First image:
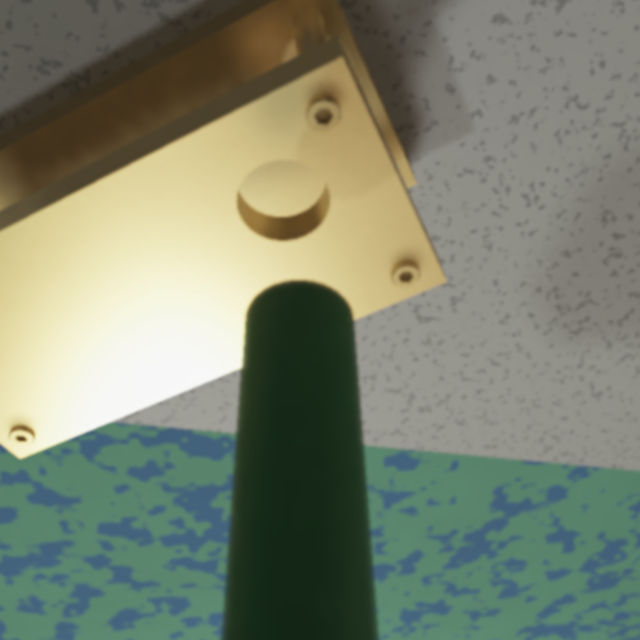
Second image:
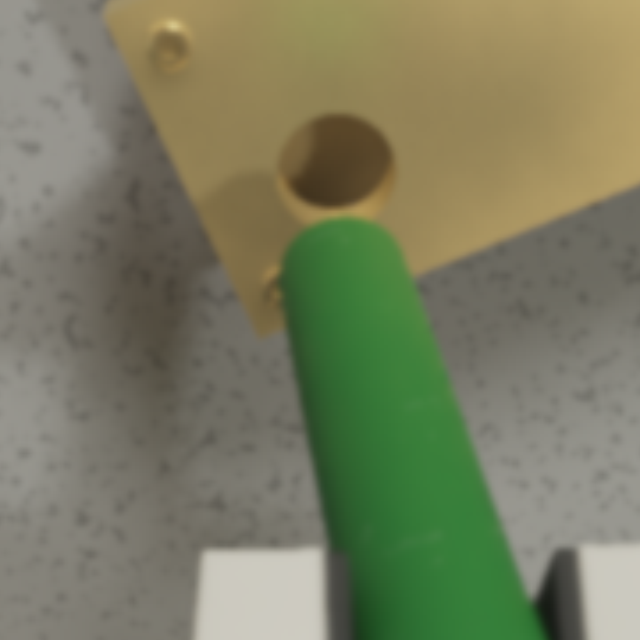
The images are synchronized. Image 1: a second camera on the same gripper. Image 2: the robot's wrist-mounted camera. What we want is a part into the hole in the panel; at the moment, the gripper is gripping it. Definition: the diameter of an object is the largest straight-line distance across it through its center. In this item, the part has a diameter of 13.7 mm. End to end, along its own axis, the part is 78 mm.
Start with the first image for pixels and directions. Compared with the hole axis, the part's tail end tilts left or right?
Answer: Left

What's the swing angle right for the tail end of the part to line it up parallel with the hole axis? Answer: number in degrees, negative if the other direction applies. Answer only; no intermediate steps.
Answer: 3.3

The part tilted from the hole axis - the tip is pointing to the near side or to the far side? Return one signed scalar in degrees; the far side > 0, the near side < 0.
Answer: -0.3

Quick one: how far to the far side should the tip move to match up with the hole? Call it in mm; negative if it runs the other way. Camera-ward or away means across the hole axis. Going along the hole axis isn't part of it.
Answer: 1

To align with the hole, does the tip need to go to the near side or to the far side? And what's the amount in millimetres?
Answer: 1 mm to the far side
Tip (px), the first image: (299, 322)
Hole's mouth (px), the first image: (283, 202)
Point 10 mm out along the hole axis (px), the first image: (286, 241)
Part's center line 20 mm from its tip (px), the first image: (299, 448)
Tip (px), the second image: (342, 279)
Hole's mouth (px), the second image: (336, 173)
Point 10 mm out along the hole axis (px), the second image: (340, 205)
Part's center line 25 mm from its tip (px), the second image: (372, 388)
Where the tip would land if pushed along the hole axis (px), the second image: (329, 181)
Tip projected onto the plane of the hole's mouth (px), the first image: (288, 196)
